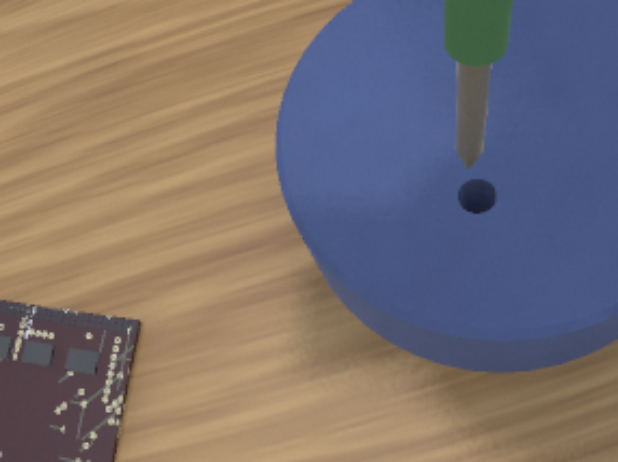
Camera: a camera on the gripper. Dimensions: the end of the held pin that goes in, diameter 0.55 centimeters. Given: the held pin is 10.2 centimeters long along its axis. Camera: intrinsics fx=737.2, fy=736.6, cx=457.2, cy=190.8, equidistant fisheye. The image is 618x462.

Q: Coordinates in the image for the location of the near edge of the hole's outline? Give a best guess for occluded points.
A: (478,213)
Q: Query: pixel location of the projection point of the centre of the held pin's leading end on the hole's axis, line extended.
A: (477,182)
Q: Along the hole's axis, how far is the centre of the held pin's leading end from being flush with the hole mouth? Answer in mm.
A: 5.9 mm
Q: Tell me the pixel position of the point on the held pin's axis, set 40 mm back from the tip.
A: (475,42)
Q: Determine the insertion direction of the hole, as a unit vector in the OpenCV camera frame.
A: [0.03, 0.46, 0.89]
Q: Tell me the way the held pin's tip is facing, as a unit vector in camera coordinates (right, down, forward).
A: [-0.02, 0.45, 0.89]
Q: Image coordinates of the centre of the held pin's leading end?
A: (468,167)
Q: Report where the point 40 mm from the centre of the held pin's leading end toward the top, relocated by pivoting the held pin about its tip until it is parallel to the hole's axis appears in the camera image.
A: (462,41)
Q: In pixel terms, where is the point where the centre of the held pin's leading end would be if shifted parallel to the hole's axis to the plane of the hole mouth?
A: (468,181)
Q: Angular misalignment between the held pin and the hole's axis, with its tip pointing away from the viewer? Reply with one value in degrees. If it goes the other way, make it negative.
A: +1
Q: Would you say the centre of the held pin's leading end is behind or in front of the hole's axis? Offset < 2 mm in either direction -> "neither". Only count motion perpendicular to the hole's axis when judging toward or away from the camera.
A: Behind
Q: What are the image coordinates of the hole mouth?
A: (477,195)
